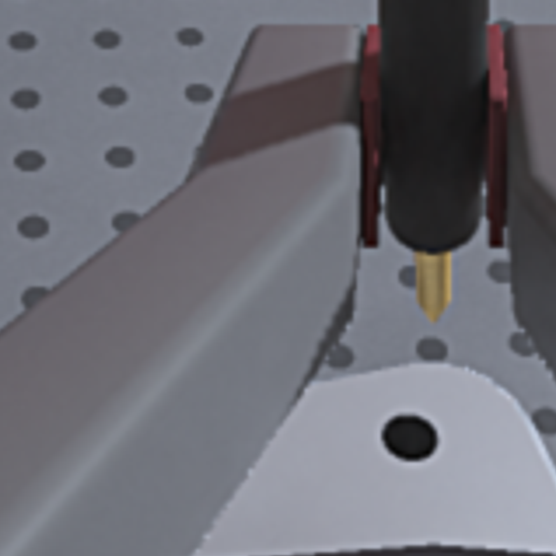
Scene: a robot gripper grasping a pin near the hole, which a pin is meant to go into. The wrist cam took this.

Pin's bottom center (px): (433, 321)
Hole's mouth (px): (410, 437)
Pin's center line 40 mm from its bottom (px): (433, 59)
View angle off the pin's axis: 28 degrees
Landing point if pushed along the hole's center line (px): (414, 417)

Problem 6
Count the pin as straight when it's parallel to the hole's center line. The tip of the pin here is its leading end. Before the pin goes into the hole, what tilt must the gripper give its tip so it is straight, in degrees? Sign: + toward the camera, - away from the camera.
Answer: +16°

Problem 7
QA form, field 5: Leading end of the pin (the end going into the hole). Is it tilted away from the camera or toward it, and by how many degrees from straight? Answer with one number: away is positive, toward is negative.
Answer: 16°

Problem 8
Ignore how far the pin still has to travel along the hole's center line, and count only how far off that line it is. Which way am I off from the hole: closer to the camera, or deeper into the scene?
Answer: Deeper into the scene.
